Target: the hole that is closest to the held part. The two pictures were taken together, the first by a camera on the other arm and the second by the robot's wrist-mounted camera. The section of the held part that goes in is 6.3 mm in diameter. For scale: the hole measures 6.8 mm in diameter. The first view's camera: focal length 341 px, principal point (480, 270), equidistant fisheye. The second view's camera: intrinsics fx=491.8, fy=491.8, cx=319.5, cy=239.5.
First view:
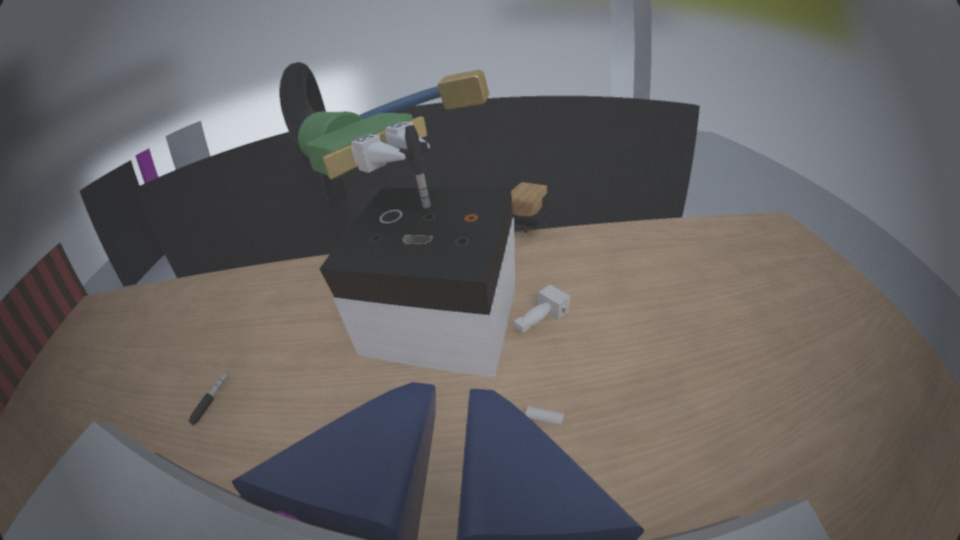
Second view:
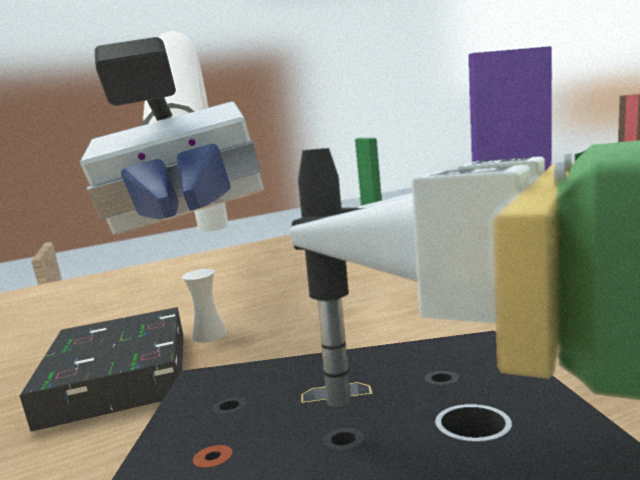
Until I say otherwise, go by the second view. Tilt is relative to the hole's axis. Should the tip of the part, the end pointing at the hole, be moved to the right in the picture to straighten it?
Yes

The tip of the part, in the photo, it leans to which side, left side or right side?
left

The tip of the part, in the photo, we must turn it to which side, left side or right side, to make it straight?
right

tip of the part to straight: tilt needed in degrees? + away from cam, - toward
-2.9°
